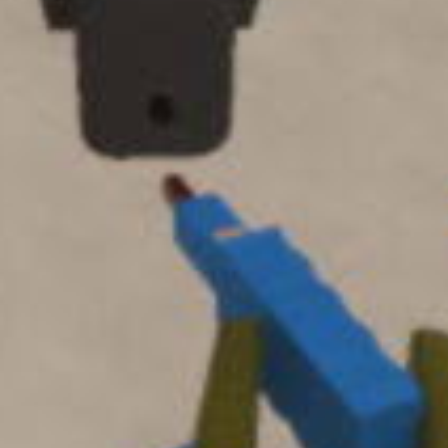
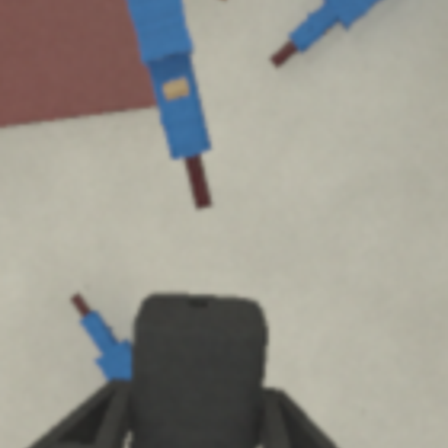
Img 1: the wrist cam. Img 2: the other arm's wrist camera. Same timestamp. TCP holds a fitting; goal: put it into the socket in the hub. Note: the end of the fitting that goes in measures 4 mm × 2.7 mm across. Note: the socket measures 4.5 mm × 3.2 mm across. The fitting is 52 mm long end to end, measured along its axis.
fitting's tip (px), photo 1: x=171, y=187
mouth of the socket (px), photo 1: x=161, y=110
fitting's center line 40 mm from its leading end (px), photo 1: x=326, y=379
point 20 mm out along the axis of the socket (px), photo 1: x=175, y=195
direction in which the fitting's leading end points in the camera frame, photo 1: [-0.45, -0.46, 0.76]
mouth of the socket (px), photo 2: x=198, y=303
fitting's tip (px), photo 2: x=204, y=207
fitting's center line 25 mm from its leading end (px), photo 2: x=162, y=31
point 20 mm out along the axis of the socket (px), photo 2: x=206, y=168
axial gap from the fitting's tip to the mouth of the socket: 14 mm
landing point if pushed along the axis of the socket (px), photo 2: x=198, y=299
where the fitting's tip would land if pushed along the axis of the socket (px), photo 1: x=162, y=127
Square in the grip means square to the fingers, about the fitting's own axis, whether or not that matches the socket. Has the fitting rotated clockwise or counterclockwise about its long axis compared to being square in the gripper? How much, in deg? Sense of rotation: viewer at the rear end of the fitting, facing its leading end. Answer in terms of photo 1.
Hard to tell from this view: probably between 3 degrees clockwise and 33 degrees counterclockwise. A closer look or another angle would help.
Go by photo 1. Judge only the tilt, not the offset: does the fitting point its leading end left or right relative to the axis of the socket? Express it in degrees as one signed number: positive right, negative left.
-17
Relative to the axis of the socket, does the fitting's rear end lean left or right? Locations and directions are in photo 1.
right
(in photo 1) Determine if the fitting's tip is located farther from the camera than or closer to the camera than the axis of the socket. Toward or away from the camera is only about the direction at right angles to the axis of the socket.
farther
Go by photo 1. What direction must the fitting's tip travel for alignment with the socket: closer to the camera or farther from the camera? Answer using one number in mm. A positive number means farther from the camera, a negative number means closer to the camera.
-2
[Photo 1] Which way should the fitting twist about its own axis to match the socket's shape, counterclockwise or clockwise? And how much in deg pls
Can't tell exactly from this view: somewhere between 27 degrees clockwise and 8 degrees counterclockwise. I'd look again from closer, or from another side.
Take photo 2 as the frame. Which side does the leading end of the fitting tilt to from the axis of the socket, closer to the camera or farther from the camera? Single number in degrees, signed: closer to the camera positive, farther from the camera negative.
-2
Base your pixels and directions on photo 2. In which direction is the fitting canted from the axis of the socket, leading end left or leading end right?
right
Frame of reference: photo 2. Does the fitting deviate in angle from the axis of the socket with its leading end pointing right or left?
right
